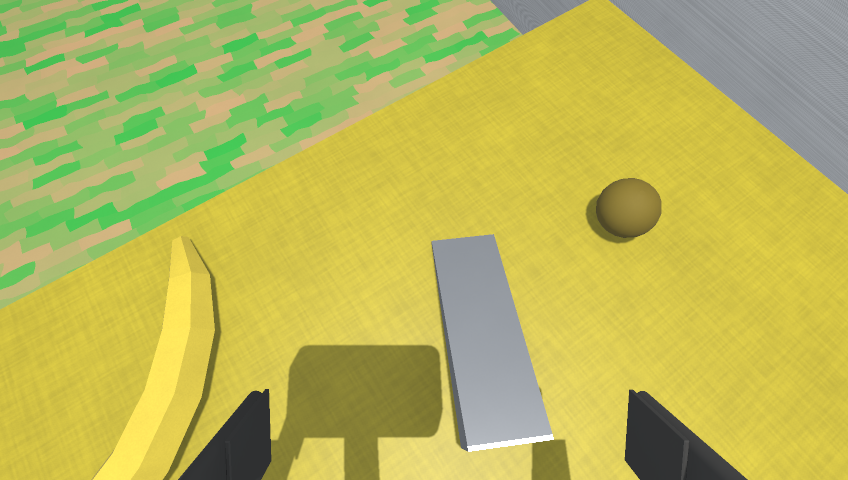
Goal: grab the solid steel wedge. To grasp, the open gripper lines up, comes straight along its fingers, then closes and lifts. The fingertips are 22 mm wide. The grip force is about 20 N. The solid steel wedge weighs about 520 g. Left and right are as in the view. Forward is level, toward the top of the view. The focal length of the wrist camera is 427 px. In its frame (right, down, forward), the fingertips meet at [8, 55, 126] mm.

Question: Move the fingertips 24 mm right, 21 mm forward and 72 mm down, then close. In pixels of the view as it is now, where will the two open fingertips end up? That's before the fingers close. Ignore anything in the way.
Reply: [376, 377] and [599, 377]

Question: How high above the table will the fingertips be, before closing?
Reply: 18 mm

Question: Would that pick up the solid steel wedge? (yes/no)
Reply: yes

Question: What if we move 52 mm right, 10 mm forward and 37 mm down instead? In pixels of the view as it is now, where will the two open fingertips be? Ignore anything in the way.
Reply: [440, 397] and [710, 397]

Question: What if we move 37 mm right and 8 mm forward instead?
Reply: [397, 395] and [740, 395]

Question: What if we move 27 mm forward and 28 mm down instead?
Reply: [304, 348] and [579, 349]

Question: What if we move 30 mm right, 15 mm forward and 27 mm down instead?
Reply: [382, 381] and [667, 382]
